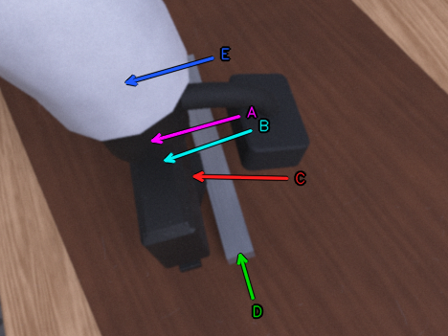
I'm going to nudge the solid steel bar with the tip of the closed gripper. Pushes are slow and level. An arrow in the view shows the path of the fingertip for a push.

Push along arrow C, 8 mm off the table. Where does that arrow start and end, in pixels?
From (286, 178) to (194, 176)

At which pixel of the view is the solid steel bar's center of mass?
(209, 147)

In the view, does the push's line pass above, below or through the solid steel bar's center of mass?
Below it

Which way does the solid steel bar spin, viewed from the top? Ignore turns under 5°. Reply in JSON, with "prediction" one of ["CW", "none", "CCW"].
{"prediction": "CW"}
